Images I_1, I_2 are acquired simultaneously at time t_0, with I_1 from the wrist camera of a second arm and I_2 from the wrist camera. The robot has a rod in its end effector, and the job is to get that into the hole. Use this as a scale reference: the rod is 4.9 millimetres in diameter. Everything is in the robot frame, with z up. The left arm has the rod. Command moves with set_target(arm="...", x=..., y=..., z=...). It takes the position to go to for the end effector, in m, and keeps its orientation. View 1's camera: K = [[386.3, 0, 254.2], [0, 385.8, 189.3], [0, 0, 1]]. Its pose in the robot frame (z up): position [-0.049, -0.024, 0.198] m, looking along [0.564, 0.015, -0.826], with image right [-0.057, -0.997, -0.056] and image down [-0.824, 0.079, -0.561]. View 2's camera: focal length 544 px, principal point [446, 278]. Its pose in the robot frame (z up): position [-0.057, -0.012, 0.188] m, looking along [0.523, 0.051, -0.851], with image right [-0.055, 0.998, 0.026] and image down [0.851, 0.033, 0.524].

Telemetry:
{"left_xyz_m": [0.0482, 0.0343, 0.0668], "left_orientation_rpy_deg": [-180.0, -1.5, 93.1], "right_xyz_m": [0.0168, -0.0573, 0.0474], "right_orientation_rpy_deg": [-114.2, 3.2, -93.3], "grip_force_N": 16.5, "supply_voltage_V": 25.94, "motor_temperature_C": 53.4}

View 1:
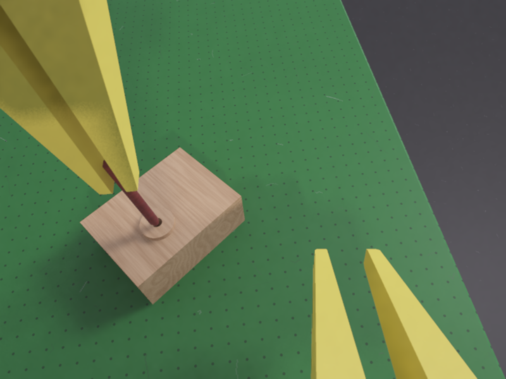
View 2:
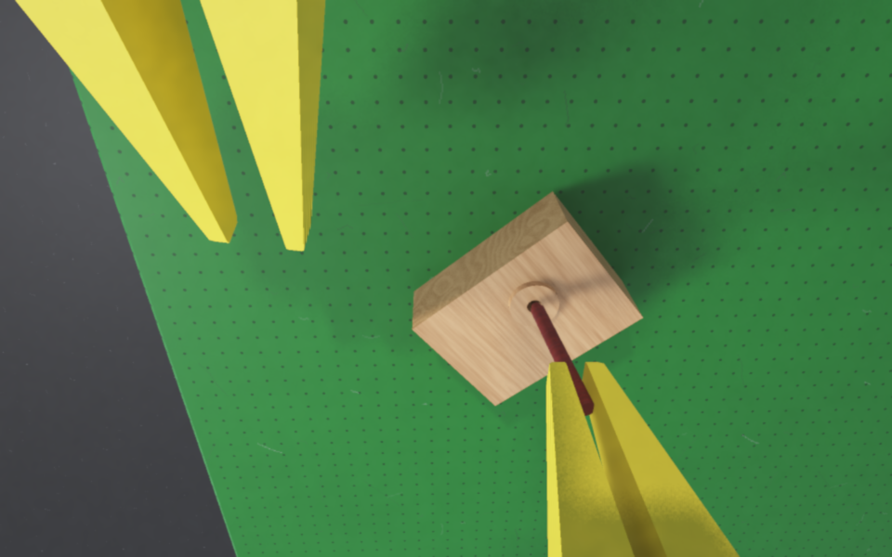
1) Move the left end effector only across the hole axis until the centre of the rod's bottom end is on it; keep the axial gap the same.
set_target(arm="left", x=0.0496, y=0.0344, z=0.0668)
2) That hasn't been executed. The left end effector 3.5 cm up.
set_target(arm="left", x=0.0482, y=0.0343, z=0.1018)
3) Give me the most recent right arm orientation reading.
[-114.2, 3.2, -93.3]
